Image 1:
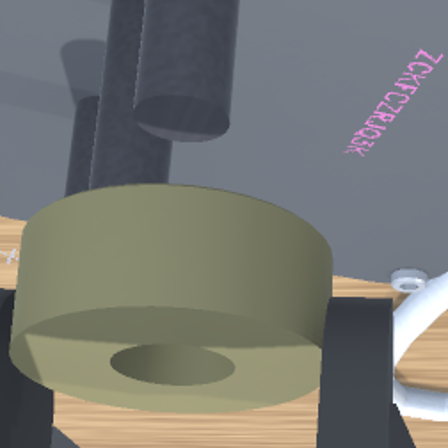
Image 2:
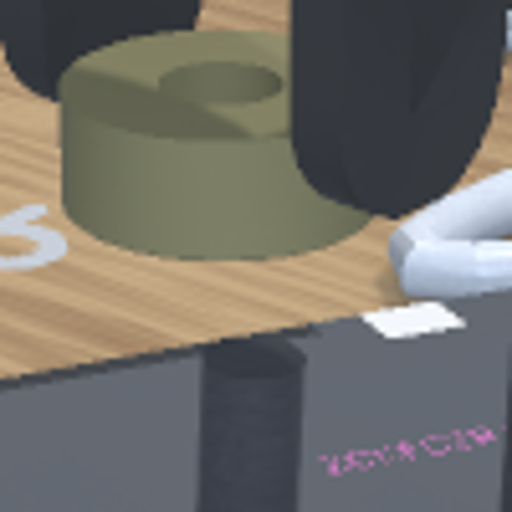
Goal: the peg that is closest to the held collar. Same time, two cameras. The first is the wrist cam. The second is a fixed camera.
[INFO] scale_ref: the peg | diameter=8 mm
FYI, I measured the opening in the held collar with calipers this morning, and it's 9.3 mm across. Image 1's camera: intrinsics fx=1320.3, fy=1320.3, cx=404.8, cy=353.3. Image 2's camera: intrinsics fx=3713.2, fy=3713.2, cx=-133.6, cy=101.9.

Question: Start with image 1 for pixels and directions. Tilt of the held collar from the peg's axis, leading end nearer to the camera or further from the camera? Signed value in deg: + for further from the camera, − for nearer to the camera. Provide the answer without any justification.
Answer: +1

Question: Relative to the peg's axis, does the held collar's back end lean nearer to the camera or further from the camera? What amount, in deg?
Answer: 1° nearer

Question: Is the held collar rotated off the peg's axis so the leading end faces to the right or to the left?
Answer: Left

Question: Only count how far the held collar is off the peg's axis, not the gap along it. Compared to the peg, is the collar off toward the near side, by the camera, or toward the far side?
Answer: Toward the near side, 3 mm.

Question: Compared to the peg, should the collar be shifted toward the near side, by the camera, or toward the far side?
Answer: Toward the far side, 3 mm.
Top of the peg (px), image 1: [181, 119]
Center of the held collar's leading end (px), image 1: [179, 252]
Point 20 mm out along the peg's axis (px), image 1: [159, 346]
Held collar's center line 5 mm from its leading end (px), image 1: [176, 312]
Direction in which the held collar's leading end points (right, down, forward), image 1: [0.00, -0.94, 0.34]
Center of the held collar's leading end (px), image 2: [221, 201]
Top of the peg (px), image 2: [253, 357]
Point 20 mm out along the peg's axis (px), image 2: [263, 111]
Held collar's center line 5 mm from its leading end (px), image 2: [221, 138]
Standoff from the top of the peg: 13 mm
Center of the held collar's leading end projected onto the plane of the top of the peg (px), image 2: [214, 362]
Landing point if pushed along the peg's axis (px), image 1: [193, 102]

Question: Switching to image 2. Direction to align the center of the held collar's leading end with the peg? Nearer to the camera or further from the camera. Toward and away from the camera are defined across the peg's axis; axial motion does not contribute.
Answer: Further

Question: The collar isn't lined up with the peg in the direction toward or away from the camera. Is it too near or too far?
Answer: Too near
